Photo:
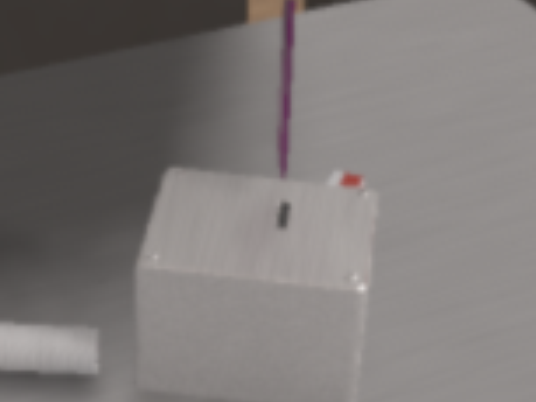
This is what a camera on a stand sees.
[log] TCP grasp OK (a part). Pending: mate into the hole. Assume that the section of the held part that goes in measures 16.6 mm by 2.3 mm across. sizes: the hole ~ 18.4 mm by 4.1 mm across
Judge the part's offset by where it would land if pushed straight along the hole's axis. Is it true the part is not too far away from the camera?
No
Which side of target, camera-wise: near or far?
Far.
